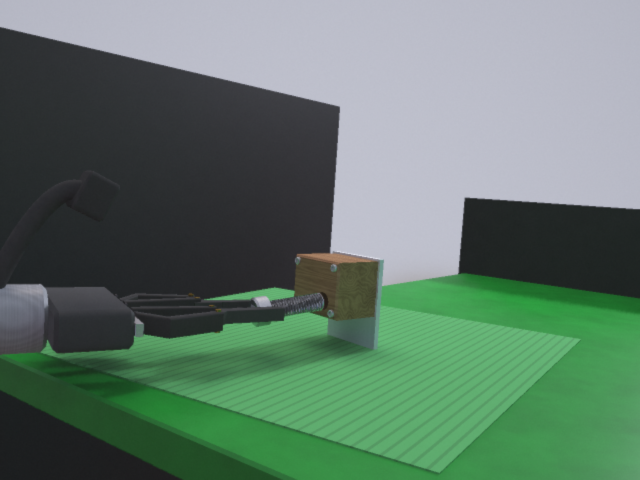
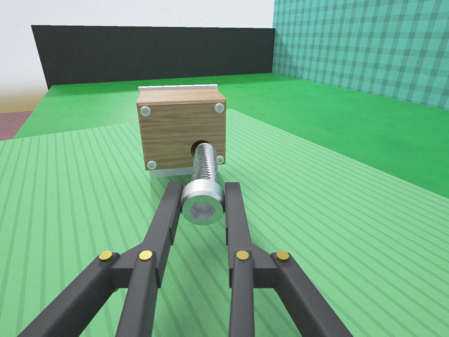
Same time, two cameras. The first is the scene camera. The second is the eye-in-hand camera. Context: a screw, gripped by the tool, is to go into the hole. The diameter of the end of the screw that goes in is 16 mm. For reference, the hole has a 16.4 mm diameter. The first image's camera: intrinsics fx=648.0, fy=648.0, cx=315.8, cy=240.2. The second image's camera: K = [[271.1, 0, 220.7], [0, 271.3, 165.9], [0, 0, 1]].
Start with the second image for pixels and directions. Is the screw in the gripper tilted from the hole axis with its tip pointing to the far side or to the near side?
near side

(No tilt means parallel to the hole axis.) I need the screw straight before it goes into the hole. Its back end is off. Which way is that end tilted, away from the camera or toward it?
Away from the camera.

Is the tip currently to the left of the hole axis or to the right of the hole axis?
right

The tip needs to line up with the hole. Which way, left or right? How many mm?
2 mm left

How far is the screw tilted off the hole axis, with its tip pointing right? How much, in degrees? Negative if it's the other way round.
+11
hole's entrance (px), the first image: (322, 301)
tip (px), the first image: (319, 301)
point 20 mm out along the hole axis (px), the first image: (304, 302)
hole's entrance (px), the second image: (201, 150)
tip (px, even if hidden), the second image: (205, 151)
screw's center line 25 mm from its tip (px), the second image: (204, 170)
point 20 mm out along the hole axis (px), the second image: (205, 161)
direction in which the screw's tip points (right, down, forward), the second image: [-0.02, -0.53, 0.84]
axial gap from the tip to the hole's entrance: 5 mm
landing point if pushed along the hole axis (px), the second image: (204, 149)
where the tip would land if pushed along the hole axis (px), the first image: (324, 301)
